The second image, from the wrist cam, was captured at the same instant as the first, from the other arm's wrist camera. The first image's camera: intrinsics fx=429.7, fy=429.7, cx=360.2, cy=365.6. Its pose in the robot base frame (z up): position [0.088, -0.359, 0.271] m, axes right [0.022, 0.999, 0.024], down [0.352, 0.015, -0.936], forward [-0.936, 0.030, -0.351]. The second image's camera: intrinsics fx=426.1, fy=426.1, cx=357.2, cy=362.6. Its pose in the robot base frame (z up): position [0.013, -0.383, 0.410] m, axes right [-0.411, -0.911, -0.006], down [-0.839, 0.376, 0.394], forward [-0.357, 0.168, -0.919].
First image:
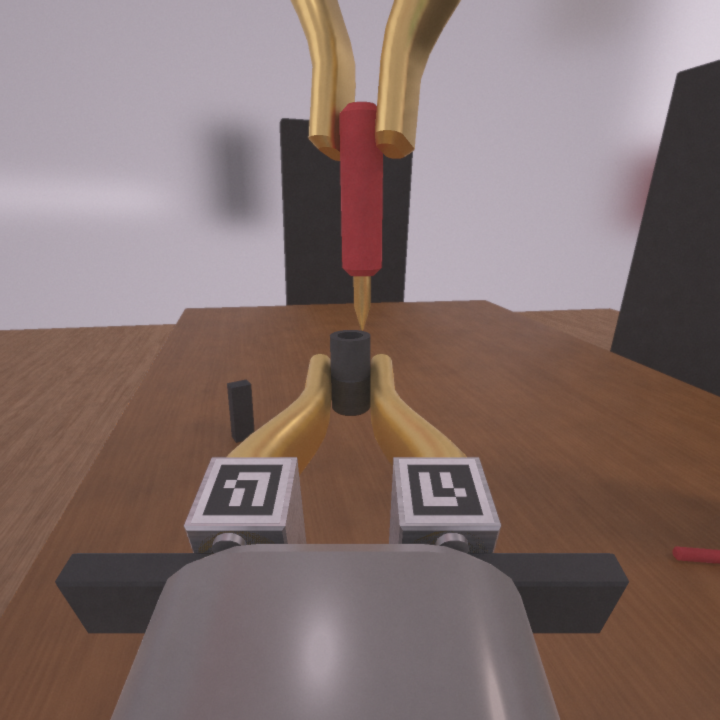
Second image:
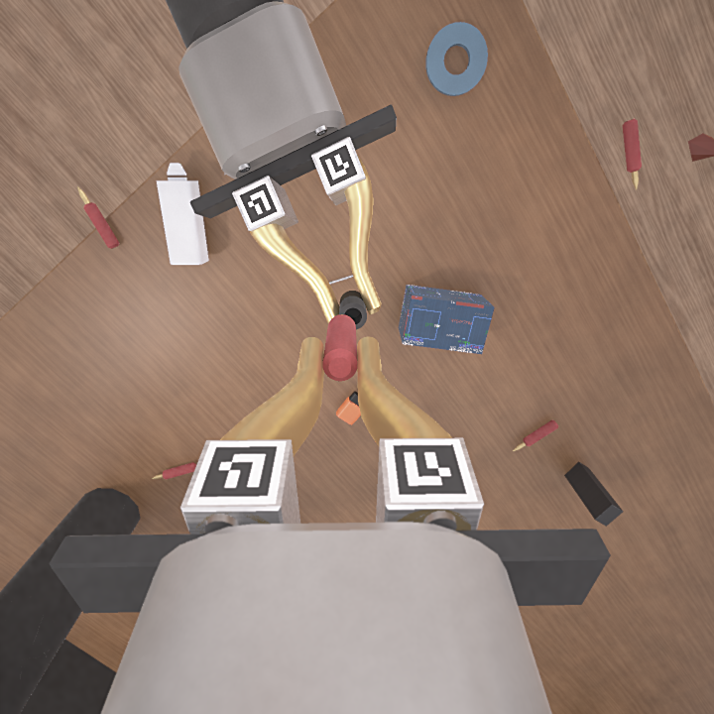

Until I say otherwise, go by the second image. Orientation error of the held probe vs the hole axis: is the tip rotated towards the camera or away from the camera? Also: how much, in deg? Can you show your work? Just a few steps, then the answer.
If it were straight, the held probe would be seen about 16° from end-on
It's seen about 16° from end-on
Its rear end leans 16 - 16 = 0°
Answer: 0 deg
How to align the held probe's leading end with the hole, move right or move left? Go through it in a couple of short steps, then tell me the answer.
Tip at [342, 315], hole at [352, 316]
Gap along the axis ≈ 2.5 mm
Pushed straight in, it lands at [342, 313]
Its miss has a component of 10.5 px left
Scale that way ≈ 2.33 px/mm
Offset = 10.5 / 2.33 = 4.5 mm
Answer: right
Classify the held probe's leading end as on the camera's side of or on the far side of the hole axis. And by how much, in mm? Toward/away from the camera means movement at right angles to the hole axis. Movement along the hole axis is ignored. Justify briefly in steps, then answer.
The second image: tip at [342, 315], hole at [352, 316]
The first image: tip at [362, 329], hole at [350, 335]
Let g be the gap along the axis, d the offset away from the second image's camera, and s the offset to the right in the second image
s ≈ -4.5 mm
In the second image it looks -0.8 mm out along the axis: 0.28 g + 0.96 d + 0.04 s = -0.8
In the first image it looks 1.5 mm out along the axis: 0.96 g + 0.25 d + 0.12 s = 1.5
Solving: g = 2.5 mm, d = -1.4 mm
Answer: camera's side, 1.4 mm
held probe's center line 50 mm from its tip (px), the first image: [361, 134]
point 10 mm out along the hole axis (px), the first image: [349, 302]
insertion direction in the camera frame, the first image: [0.00, 0.94, 0.35]
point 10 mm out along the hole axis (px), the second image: [353, 323]
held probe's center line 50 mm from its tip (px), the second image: [340, 359]
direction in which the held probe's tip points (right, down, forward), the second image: [-0.02, -0.38, 0.92]
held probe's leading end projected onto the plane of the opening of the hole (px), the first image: [362, 338]
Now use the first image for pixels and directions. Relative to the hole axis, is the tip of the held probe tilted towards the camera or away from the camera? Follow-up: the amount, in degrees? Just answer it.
0 deg
